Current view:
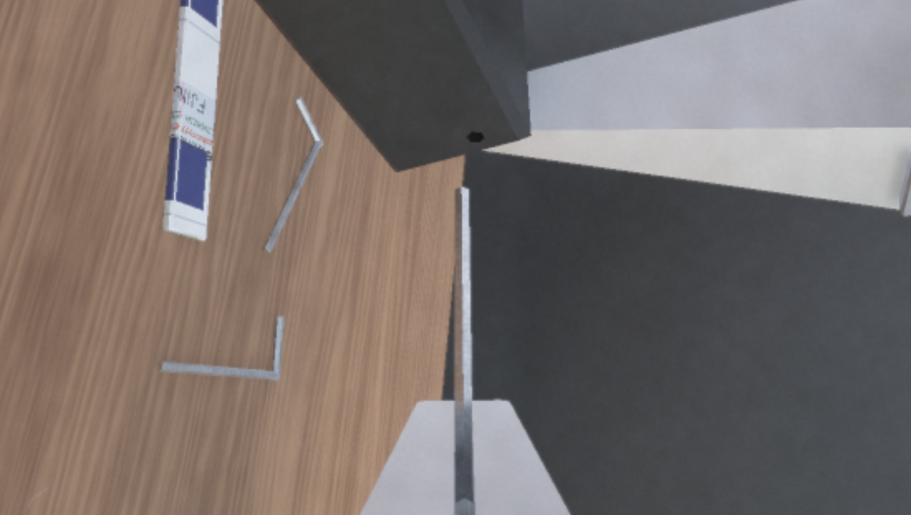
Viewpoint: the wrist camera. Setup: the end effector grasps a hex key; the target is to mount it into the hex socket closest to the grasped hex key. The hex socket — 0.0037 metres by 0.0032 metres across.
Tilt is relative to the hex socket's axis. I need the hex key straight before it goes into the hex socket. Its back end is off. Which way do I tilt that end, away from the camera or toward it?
Away from the camera.
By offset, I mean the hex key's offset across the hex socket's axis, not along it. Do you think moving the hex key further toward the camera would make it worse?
No
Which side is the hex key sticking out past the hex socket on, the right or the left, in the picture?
left
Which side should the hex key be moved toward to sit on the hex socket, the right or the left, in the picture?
right
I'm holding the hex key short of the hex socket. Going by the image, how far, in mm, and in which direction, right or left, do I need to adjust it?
2.8 mm, right
